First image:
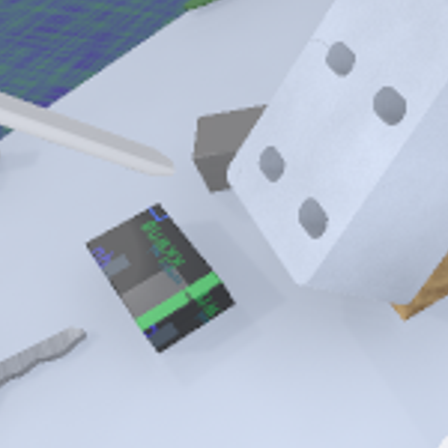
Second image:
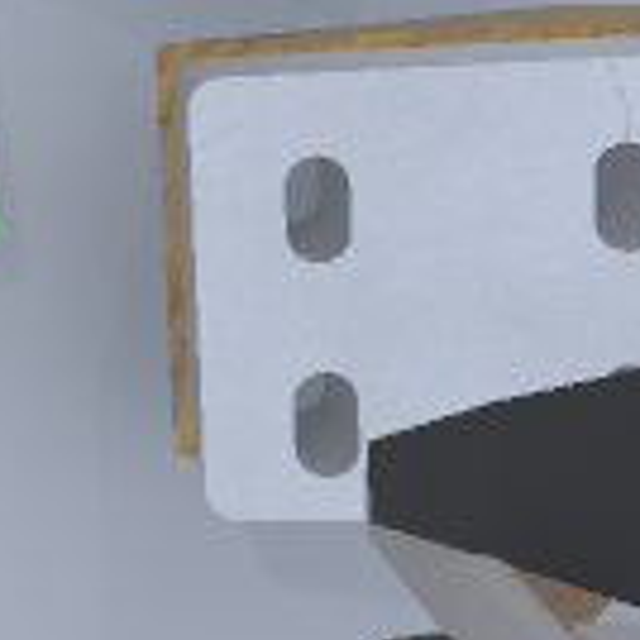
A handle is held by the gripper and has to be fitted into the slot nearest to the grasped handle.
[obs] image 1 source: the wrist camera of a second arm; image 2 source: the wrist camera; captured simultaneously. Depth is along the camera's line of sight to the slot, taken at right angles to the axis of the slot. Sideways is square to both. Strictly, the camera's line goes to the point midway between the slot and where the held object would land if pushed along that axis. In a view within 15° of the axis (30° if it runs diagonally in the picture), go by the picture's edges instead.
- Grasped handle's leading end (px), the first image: (171, 168)
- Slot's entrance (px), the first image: (312, 217)
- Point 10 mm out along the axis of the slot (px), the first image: (281, 208)
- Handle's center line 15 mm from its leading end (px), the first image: (98, 142)
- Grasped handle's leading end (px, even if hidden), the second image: (379, 499)
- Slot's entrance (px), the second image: (326, 425)
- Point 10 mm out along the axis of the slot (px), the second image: (337, 445)
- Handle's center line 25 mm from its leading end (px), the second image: (408, 528)
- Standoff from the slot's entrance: 39.5 mm
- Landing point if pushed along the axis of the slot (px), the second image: (331, 408)
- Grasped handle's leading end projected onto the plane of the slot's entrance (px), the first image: (310, 211)
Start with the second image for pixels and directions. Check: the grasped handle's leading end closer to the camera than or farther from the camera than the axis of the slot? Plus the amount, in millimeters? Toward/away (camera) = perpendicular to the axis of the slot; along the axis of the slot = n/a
1.6 mm closer
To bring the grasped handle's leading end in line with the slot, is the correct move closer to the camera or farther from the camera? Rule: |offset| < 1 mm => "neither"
Farther
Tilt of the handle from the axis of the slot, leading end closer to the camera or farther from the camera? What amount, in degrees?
10 deg farther
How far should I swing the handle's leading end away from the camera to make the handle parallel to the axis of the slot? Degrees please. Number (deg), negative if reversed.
-10
